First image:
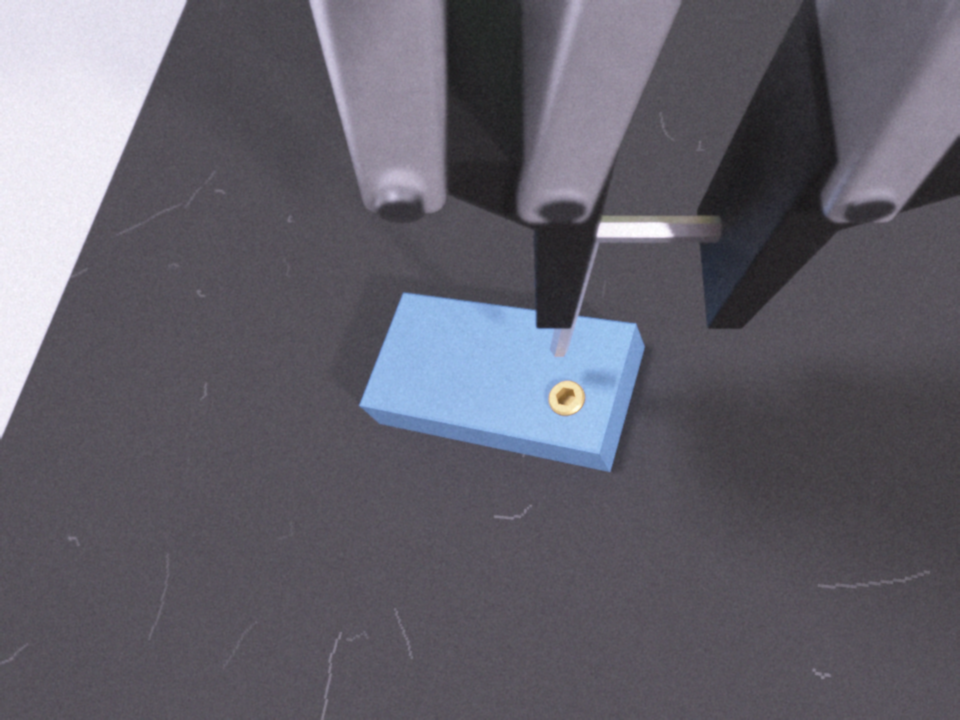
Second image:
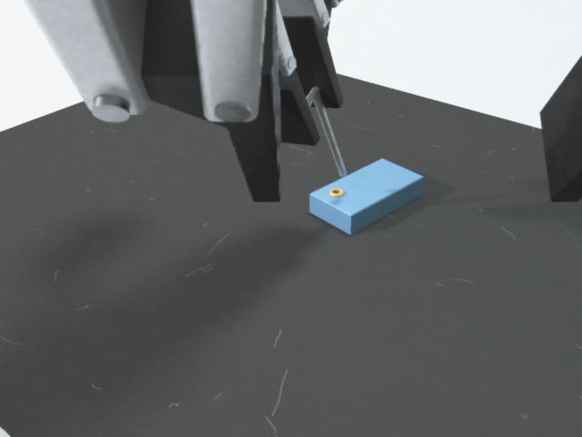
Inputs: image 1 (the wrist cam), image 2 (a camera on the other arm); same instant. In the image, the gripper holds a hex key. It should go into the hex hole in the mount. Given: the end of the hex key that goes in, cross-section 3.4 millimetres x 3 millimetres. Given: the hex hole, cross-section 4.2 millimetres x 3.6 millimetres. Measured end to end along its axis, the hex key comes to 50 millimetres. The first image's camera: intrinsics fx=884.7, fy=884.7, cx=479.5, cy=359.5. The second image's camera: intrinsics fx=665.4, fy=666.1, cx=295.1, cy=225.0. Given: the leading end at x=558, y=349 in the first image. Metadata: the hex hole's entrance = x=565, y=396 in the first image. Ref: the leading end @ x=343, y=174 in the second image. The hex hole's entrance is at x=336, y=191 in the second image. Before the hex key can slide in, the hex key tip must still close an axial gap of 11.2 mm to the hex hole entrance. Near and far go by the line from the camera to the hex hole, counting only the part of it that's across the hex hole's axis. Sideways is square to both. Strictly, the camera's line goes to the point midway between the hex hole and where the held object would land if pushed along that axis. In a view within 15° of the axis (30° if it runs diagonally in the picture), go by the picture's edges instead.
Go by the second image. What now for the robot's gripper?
Tilt the hex key's upper end 15.9° right and 13.7° away from the camera, pivoting on its leading end. Turn it 17.5° clockwise, as seen from its upper end. Shift the hex key 3.2 mm left and 3.3 mm away from the camera. Then push it straight in.
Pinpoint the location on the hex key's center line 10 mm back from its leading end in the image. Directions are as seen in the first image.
x=563, y=330
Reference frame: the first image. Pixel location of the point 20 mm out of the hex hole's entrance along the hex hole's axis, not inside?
x=537, y=350
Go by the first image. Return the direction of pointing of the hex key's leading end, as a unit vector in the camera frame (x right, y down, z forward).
[0.00, 0.32, 0.95]
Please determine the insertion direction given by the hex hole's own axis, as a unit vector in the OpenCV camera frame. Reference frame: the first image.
[0.32, 0.44, 0.84]
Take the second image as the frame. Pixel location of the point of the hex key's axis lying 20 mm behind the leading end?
x=332, y=142
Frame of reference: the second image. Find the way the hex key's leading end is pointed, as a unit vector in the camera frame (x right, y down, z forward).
[0.30, 0.66, 0.68]
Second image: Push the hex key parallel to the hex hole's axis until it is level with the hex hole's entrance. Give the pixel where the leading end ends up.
x=342, y=195
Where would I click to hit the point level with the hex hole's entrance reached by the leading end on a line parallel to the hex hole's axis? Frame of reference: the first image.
x=573, y=375
